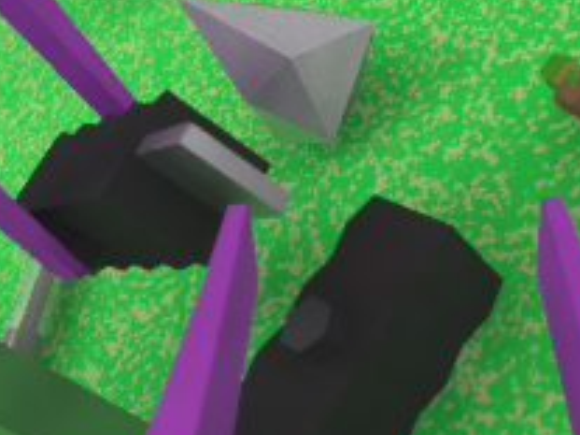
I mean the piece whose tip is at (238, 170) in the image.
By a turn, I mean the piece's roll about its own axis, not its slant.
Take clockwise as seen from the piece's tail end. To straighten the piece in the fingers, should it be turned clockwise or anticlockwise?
anticlockwise
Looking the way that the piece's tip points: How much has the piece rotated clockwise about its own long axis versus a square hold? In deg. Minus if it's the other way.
12
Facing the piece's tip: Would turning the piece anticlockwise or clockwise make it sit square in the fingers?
clockwise
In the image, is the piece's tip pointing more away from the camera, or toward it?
toward
